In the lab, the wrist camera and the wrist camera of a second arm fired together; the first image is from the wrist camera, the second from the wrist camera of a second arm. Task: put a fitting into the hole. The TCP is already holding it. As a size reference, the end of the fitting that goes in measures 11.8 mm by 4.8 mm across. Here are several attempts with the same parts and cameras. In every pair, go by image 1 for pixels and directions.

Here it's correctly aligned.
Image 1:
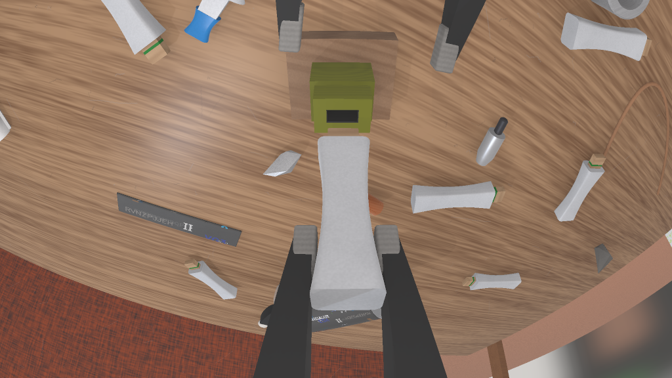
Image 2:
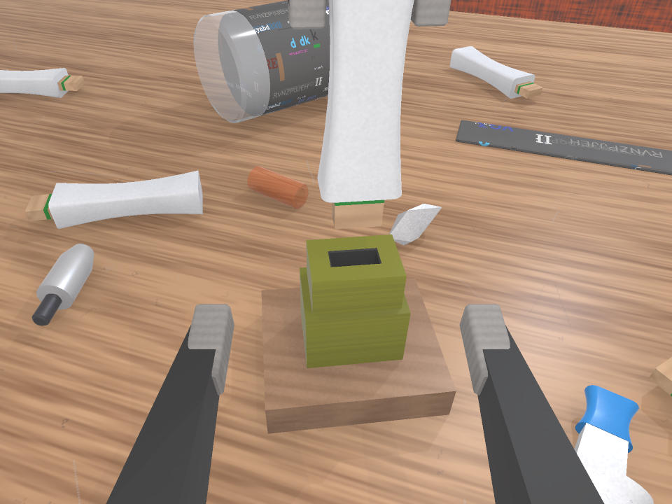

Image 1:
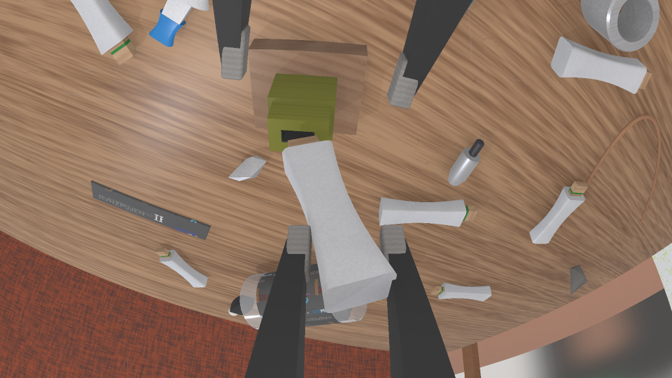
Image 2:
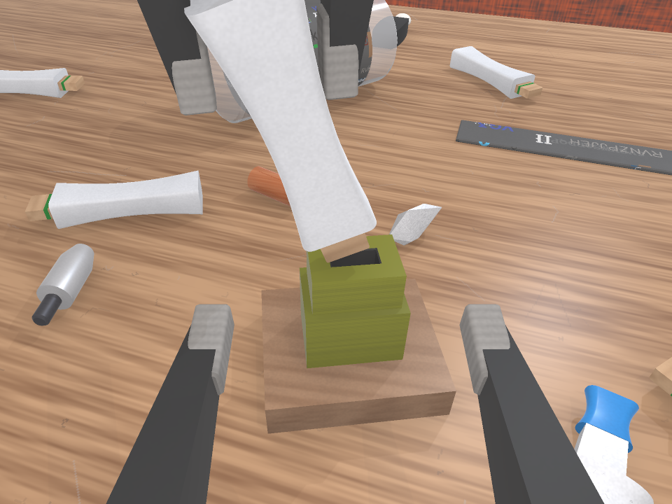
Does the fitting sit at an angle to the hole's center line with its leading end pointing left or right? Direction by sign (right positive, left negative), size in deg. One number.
-16

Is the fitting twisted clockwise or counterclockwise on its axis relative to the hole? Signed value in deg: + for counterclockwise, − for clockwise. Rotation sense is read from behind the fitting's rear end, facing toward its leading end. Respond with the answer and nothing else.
+4

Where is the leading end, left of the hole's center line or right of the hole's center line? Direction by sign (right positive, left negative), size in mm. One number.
+2.2

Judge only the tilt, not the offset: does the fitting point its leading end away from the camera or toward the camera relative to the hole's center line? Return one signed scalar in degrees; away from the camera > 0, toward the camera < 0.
+11

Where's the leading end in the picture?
(302, 142)

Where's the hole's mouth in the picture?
(297, 137)

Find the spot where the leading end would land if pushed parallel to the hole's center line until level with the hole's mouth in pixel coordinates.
(303, 137)

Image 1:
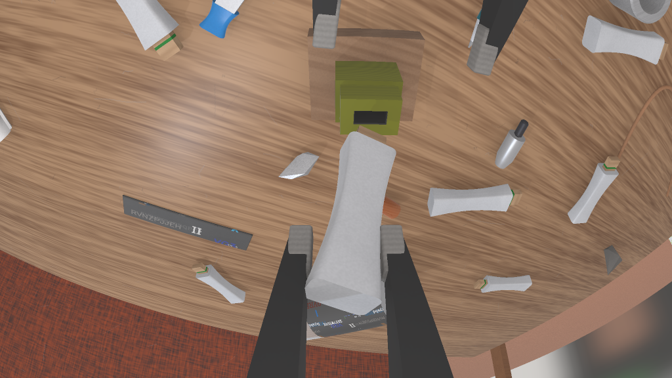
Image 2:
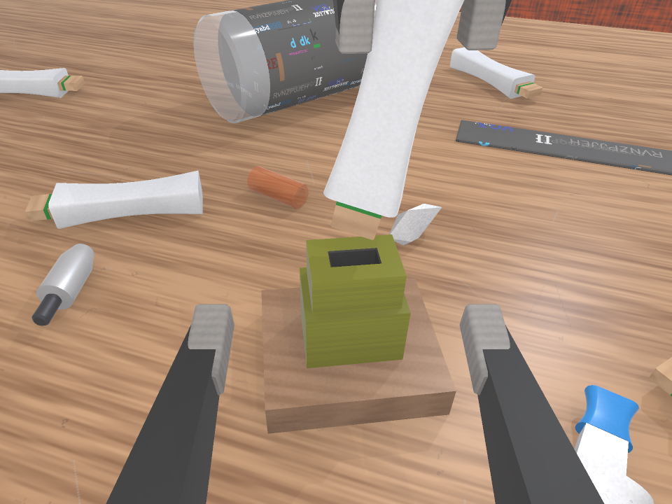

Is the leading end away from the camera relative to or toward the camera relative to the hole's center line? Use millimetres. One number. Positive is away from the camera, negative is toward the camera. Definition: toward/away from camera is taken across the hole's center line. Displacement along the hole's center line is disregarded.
+3.8

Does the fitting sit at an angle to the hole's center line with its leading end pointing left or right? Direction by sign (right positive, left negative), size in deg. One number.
+10

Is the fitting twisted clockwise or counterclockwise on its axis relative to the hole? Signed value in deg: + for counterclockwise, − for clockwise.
-22

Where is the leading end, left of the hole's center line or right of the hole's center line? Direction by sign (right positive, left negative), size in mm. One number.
-0.9

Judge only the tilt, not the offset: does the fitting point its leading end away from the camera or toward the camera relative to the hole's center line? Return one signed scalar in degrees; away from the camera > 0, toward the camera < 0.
+3

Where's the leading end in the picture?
(370, 135)

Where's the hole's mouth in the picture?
(370, 117)

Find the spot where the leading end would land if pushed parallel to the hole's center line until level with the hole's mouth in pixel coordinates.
(369, 125)

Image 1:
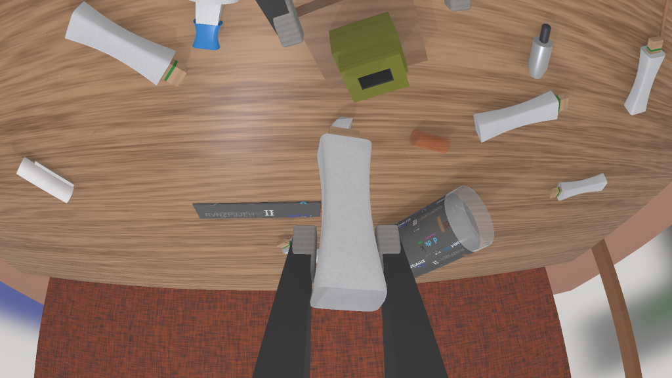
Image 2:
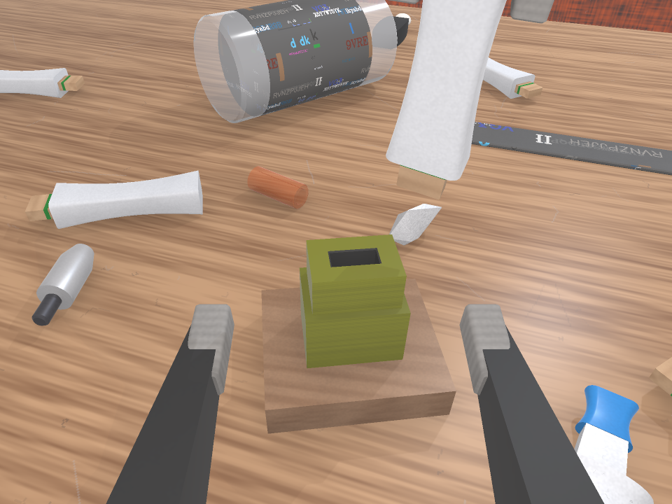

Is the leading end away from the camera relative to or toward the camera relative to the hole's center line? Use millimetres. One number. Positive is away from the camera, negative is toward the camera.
+11.5

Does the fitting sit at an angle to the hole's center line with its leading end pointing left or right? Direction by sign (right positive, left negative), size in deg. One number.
+2

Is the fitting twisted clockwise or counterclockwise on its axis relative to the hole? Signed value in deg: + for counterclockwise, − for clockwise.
-32

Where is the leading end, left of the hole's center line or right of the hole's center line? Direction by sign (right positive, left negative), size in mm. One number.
-16.3

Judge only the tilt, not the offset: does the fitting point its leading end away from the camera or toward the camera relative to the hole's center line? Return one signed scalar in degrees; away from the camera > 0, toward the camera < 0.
+10

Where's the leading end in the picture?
(343, 132)

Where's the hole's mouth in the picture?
(376, 79)

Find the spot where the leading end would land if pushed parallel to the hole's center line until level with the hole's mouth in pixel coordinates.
(340, 106)

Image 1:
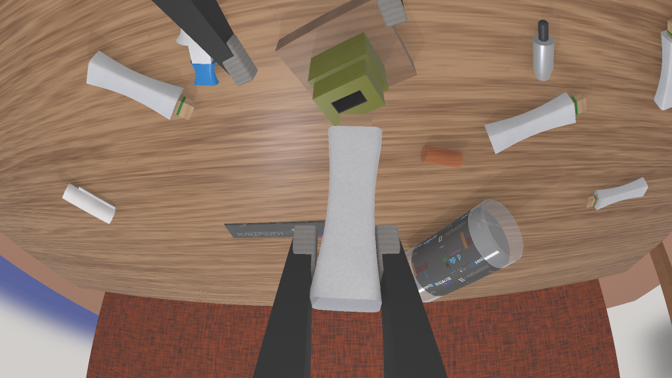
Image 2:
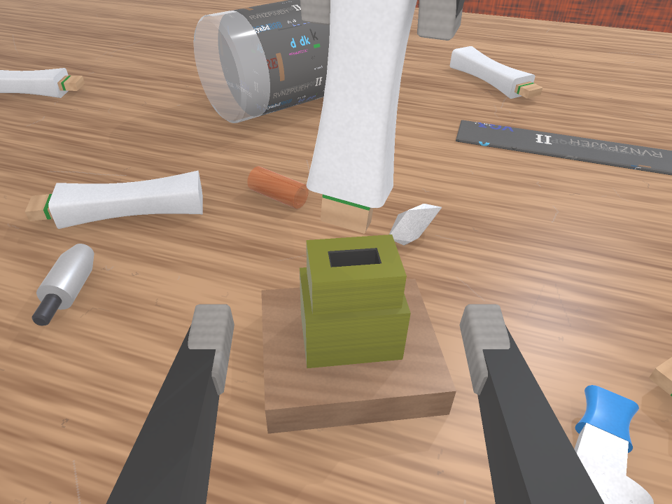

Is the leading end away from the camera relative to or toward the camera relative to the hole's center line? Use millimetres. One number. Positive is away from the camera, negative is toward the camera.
-1.0

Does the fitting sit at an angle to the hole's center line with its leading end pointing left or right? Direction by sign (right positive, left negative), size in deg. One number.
+4

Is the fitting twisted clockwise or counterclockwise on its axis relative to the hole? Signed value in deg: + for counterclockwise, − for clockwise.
-28

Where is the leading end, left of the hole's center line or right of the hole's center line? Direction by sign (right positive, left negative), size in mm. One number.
+2.5

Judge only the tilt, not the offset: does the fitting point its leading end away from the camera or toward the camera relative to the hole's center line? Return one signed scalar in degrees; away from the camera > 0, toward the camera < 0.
-2

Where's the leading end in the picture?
(356, 118)

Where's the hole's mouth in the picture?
(349, 102)

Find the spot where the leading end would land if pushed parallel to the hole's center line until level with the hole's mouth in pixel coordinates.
(355, 100)
